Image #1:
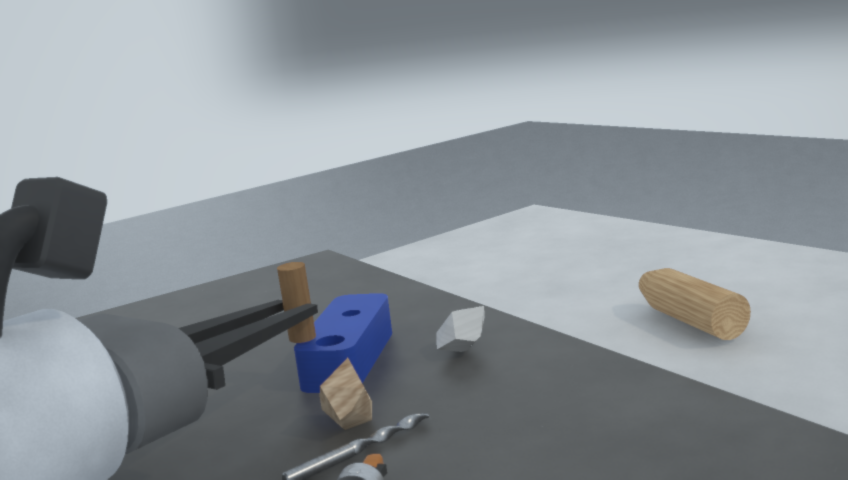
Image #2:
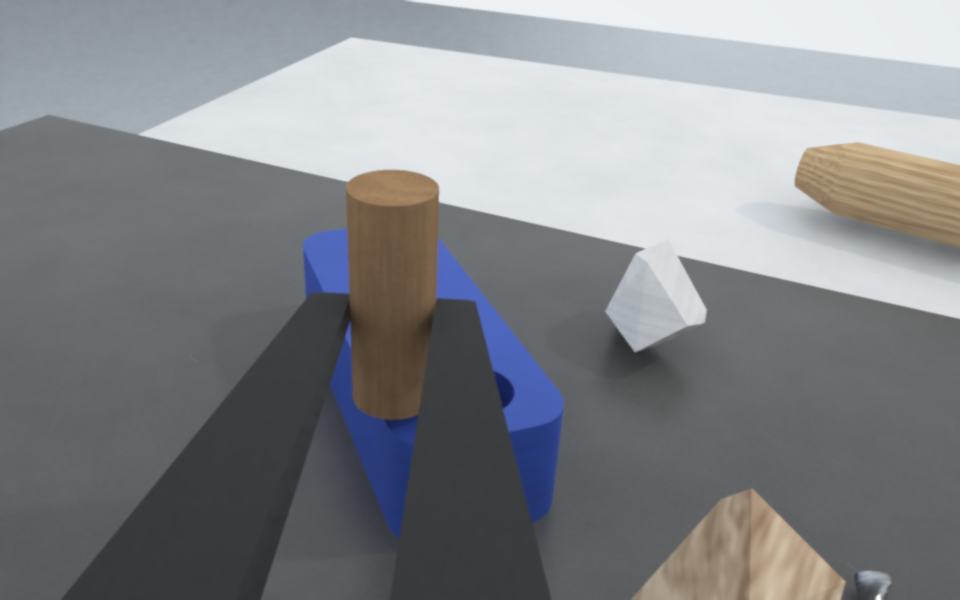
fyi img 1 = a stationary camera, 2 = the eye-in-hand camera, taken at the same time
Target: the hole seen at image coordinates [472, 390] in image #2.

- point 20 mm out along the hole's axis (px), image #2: (477, 295)
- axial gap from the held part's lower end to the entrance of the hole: 2.1 mm
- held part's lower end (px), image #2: (393, 394)
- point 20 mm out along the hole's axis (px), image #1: (325, 304)
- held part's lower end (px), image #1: (302, 337)
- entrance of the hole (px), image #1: (330, 340)
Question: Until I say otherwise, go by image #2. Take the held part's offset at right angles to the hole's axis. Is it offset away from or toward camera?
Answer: Toward
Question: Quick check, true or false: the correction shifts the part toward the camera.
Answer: False
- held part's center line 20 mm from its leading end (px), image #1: (296, 302)
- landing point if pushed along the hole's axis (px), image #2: (393, 403)
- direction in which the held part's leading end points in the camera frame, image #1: [0.12, 0.96, 0.27]
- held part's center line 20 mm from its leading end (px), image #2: (393, 297)
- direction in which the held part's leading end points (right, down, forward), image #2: [-0.05, 0.86, 0.51]
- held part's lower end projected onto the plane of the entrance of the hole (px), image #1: (303, 341)
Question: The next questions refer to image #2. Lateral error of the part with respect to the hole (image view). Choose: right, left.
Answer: Left
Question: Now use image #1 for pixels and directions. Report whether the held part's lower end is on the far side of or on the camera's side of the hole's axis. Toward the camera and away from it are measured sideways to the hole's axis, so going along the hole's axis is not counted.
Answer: far side
